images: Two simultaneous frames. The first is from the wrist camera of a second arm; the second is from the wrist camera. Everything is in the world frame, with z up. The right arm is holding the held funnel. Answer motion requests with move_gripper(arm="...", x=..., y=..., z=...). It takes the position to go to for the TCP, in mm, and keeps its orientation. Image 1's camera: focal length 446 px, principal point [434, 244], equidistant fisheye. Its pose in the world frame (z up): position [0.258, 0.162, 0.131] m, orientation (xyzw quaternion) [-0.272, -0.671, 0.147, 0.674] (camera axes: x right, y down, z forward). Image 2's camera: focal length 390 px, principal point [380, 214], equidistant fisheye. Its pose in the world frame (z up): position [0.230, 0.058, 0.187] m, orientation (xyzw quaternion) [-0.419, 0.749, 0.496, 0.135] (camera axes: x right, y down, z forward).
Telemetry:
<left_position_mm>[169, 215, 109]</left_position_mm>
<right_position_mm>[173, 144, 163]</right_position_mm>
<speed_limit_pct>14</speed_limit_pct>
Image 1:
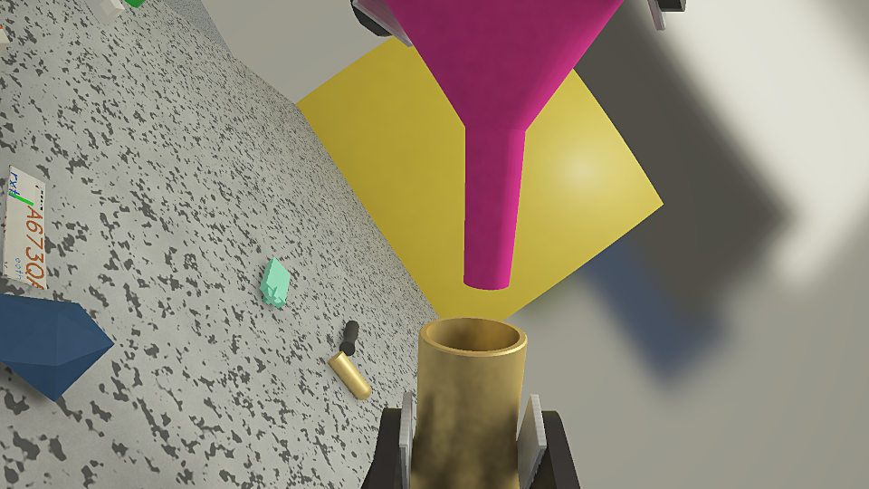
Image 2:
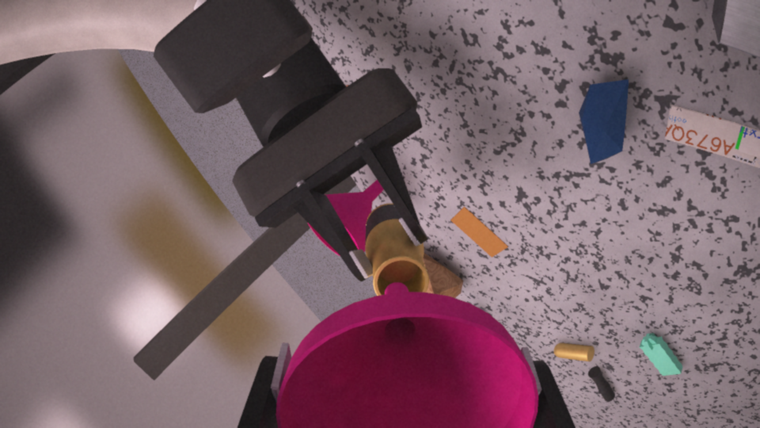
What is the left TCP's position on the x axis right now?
169 mm

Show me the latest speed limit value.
14%

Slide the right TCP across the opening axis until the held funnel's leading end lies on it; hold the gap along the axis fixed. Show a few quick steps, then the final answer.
Now at [173, 144, 163]
Move by [-2, -1, -1]
x: 173 - 2 = 171
y: 144 - 1 = 143
z: 163 - 1 = 162
=> move_gripper(arm="right", x=171, y=143, z=162)

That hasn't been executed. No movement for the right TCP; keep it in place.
move_gripper(arm="right", x=173, y=144, z=163)
